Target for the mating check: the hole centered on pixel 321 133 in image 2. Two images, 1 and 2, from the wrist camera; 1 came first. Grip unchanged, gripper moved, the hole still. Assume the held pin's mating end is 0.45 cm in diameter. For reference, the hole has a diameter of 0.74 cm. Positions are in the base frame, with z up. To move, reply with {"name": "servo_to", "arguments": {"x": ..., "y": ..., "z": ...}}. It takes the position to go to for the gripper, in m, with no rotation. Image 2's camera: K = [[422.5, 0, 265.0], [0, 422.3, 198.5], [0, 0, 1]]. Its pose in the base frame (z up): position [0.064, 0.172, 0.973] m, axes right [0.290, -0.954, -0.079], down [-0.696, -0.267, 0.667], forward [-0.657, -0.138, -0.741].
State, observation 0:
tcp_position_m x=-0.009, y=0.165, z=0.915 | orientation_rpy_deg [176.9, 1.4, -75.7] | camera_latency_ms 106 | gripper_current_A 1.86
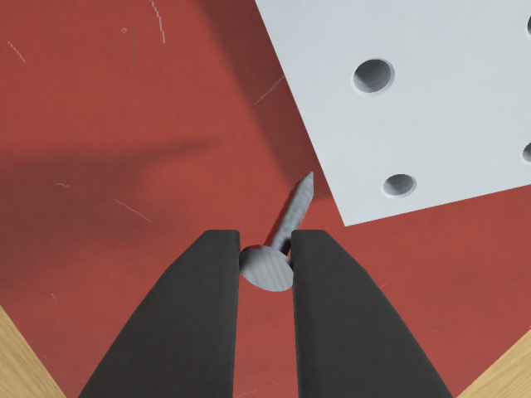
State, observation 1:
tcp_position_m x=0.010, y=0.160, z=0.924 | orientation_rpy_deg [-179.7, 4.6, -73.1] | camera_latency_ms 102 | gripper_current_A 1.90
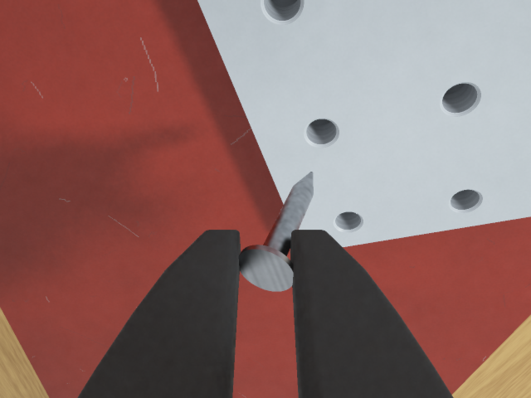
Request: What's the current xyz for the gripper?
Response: x=0.010, y=0.160, z=0.924
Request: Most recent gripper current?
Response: 1.90 A
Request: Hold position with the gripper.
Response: {"name": "servo_to", "arguments": {"x": 0.010, "y": 0.160, "z": 0.924}}
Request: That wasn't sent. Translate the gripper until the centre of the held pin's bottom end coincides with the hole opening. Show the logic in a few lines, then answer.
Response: Now at x=0.010, y=0.160, z=0.924
Move by x=-0.001, y=-0.003, z=-0.018
x: 0.010 - 0.001 = 0.009
y: 0.160 - 0.003 = 0.157
z: 0.924 - 0.018 = 0.906
Answer: {"name": "servo_to", "arguments": {"x": 0.009, "y": 0.157, "z": 0.906}}
